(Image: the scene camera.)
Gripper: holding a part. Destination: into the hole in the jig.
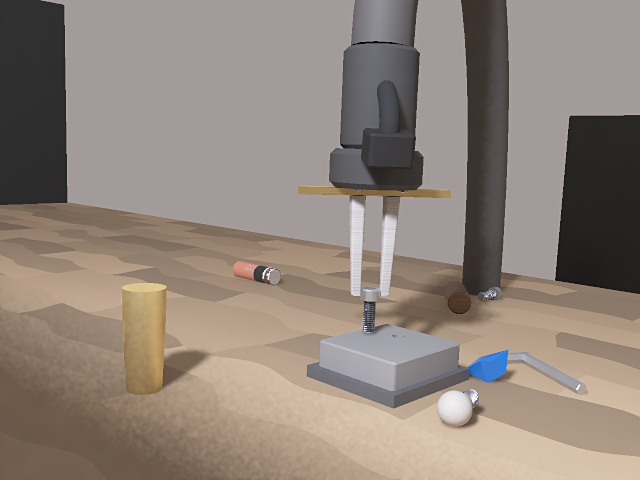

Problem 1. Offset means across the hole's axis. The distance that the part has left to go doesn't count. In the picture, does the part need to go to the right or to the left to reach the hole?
It needs to go to the right.
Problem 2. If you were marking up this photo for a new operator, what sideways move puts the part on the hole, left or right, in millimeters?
Right, 23.7 mm
